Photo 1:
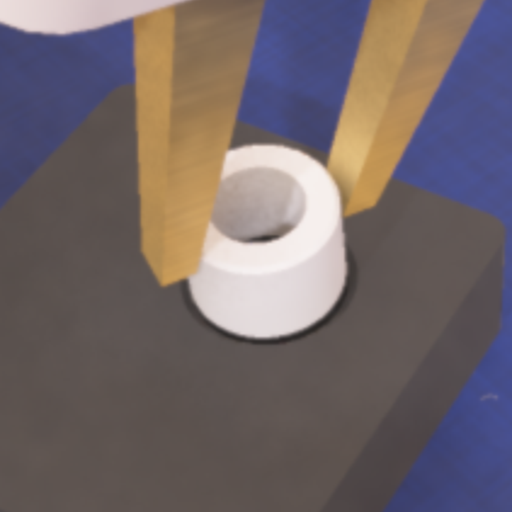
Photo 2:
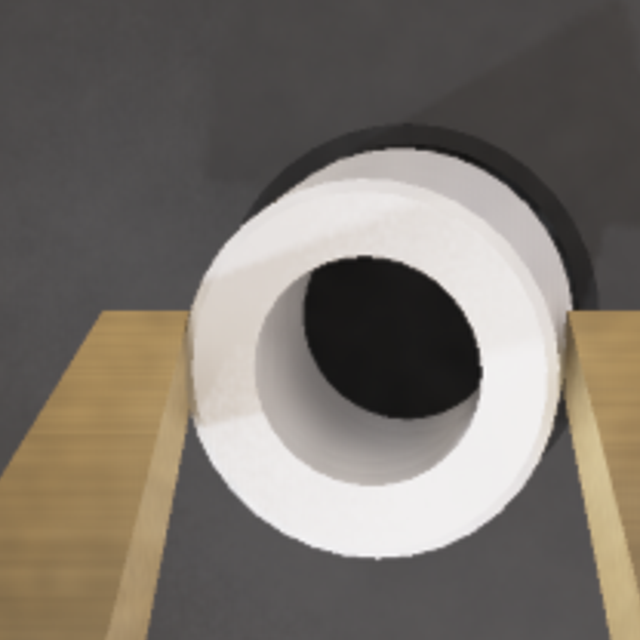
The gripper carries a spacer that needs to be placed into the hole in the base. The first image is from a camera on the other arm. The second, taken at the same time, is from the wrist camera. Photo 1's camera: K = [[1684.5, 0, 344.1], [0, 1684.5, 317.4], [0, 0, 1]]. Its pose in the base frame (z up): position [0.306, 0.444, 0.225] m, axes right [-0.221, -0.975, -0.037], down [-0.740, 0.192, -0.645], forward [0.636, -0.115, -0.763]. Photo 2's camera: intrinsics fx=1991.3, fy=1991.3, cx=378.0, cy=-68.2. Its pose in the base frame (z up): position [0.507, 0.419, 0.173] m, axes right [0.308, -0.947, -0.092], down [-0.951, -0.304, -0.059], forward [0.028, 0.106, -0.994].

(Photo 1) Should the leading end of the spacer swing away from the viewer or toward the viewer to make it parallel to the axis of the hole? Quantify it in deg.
Toward, 5 degrees
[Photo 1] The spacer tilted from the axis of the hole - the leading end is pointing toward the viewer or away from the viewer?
Away
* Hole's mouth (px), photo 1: (269, 277)
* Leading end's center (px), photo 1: (267, 272)
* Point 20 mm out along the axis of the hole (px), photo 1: (259, 189)
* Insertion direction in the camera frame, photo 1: [0.04, 0.64, 0.76]
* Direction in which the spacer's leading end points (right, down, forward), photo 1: [0.05, 0.57, 0.82]
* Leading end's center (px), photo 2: (403, 317)
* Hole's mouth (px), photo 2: (407, 315)
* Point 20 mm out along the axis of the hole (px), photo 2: (383, 357)
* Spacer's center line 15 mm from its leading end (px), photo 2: (372, 363)
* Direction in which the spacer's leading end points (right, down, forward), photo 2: [0.15, -0.01, 0.99]
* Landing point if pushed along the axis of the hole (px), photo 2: (404, 315)
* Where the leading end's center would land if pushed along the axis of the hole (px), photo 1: (268, 277)
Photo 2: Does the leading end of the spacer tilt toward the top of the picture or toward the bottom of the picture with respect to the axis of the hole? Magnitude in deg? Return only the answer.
Up, 4 degrees
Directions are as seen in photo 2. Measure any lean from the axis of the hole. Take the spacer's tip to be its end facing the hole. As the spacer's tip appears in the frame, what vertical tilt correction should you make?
Tip tilted down
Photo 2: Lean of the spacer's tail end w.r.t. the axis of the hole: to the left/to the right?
Left
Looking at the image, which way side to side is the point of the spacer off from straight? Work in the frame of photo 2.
Right
